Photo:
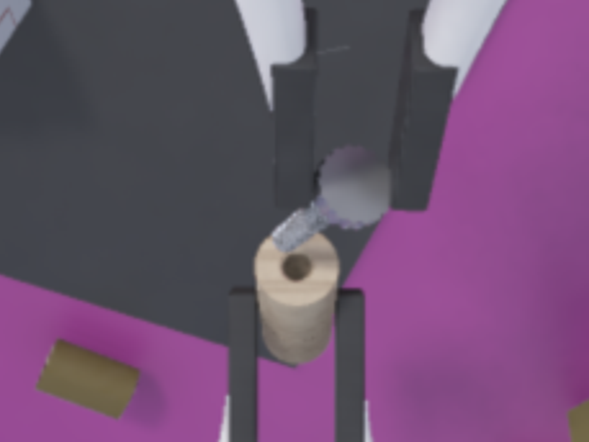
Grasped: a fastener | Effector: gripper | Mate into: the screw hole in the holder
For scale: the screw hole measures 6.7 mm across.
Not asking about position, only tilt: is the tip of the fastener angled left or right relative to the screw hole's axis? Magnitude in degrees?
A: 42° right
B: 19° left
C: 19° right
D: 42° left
B
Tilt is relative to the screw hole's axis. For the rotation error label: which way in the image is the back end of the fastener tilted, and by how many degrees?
Right, 19°
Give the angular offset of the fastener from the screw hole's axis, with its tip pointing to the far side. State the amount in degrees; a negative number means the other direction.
+8
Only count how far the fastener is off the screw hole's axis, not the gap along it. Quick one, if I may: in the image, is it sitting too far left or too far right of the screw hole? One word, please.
left
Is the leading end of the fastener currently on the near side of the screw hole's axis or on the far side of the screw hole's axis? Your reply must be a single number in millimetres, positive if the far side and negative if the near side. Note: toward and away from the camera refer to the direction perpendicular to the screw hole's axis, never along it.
+2
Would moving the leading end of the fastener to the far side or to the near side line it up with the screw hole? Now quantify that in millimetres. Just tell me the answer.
2 mm to the near side
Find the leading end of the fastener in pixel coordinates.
[284, 239]
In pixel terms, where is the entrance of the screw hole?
[296, 265]
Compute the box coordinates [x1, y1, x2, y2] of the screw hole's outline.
[281, 251, 311, 279]
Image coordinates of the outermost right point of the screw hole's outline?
[311, 265]
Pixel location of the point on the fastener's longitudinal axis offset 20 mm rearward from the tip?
[316, 215]
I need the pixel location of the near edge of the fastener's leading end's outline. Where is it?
[284, 252]
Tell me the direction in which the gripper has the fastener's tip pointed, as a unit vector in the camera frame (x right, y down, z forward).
[-0.32, 0.32, 0.89]
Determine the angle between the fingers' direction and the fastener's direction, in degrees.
23
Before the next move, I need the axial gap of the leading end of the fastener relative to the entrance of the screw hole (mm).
12
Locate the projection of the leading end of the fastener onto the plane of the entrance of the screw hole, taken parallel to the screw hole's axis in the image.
[285, 259]
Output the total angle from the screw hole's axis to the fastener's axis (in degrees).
20
